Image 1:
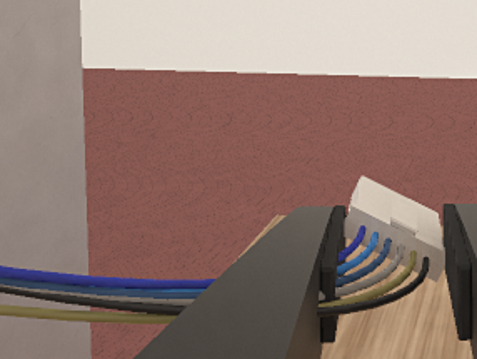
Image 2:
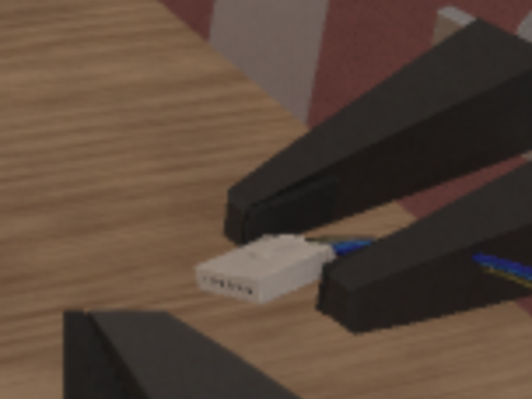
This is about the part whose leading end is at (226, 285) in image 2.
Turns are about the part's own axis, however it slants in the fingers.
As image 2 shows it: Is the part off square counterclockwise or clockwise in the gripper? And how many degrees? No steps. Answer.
counterclockwise, 27 degrees
